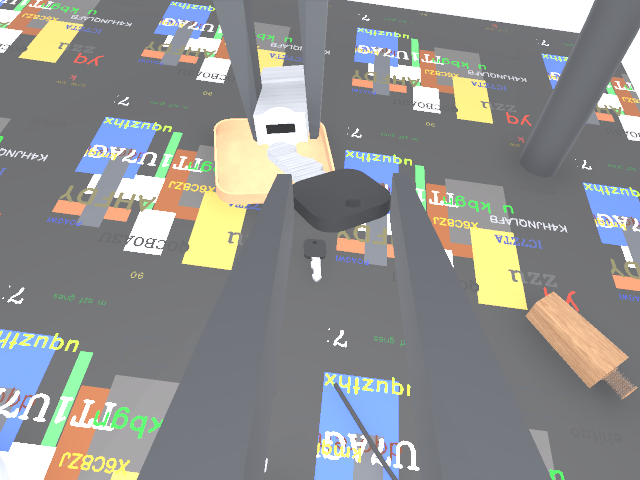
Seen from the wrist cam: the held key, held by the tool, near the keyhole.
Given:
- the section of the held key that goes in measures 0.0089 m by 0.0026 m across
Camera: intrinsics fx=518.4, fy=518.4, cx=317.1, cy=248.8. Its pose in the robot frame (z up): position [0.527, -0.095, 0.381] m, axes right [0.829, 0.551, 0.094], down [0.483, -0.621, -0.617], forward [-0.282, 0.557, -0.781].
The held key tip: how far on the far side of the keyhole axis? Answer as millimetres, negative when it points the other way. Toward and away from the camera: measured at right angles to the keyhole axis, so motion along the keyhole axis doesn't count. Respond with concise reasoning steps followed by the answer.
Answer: Tip at (276, 146), keyhole at (280, 128)
Gap along the axis ≈ 19.1 mm
Pushed straight in, it lands at (282, 119)
Its miss has a component of 9.1 px to the near side
Scale that way ≈ 2.83 px/mm
Offset = 9.1 / 2.83 = 3.2 mm
Final answer: -3.2
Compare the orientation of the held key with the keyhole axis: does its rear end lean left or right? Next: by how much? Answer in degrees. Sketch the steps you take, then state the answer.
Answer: Tip at (276, 146)
30 mm back along its center line: (327, 188)
If it were straight, that would be at (264, 201)
The difference has a component of 58.2 px right
At about 3.96 px/mm, that's 58.2 / 3.96 = 14.7 mm
Its rear end leans asin(14.7 / 30) = 29° that way, so its tip points left
Final answer: 29° right
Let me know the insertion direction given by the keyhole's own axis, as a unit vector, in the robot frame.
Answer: [-0.49, 0.84, -0.23]
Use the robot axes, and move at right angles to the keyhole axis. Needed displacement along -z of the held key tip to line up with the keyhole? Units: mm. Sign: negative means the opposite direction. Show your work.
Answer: Move right ≈ 0.0 mm, along [0.87, 0.47, -0.13]
Move to the far side ≈ 3.2 mm, along [0.00, -0.27, -0.96]
z: 0.0 × -0.13 + 3.2 × -0.96 = -3.1 mm
Final answer: 3.1
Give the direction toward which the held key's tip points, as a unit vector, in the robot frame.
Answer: [-0.84, 0.44, -0.30]
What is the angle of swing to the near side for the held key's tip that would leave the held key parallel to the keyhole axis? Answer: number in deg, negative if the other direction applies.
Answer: 12
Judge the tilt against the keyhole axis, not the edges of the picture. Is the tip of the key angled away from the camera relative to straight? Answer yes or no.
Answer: yes
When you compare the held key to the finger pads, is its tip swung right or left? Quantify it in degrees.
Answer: 31° left
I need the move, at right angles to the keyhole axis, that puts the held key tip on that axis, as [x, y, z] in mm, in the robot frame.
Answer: [0.0, -0.8, -3.1]
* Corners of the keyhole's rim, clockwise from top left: (265, 124), (294, 123), (295, 132), (267, 133)
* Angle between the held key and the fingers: 31°
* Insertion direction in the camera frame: [0.04, -0.61, 0.79]
